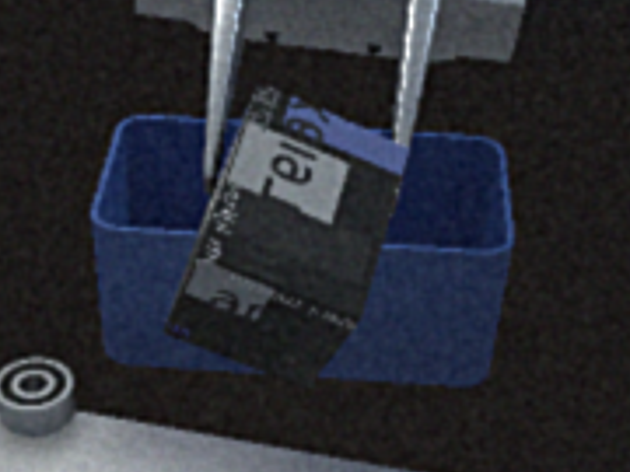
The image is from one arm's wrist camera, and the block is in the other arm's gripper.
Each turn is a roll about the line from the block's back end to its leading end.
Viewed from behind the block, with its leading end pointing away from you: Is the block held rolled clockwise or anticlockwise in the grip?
anticlockwise
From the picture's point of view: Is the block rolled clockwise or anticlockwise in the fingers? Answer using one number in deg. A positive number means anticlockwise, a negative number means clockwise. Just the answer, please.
-15
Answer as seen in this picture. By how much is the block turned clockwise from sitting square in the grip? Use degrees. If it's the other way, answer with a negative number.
15
